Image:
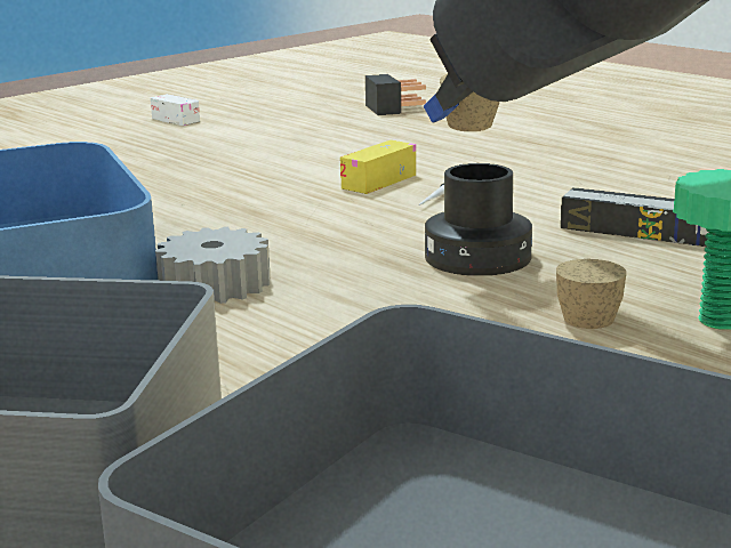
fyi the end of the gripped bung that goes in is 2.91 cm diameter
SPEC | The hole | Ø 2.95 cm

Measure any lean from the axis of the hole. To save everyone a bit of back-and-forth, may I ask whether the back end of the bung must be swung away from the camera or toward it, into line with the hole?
Away
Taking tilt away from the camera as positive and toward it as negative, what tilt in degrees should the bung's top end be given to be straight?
+6°
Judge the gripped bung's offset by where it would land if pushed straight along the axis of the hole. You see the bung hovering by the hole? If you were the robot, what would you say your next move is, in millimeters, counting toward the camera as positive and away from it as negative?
+5.9 mm
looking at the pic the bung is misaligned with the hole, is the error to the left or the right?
to the left
